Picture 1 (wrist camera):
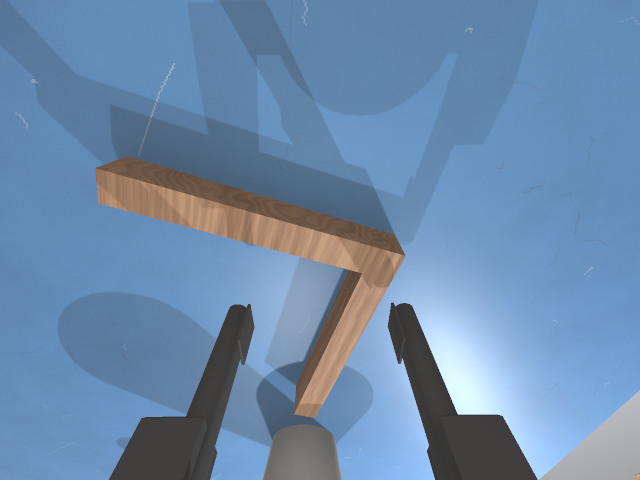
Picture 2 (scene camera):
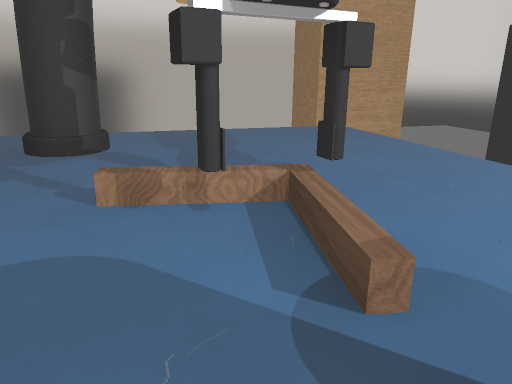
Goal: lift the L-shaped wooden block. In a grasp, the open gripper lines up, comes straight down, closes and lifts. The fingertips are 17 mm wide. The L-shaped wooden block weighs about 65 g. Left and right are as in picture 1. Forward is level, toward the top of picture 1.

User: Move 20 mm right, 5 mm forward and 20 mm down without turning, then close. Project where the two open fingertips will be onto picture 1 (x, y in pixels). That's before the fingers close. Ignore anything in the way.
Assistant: (292, 284) and (416, 283)

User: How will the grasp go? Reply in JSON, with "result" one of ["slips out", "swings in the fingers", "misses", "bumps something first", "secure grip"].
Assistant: {"result": "secure grip"}

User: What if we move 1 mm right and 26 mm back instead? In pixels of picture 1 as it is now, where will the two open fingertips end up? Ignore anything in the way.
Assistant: (259, 348) and (385, 347)

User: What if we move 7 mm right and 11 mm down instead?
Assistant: (268, 301) and (397, 300)
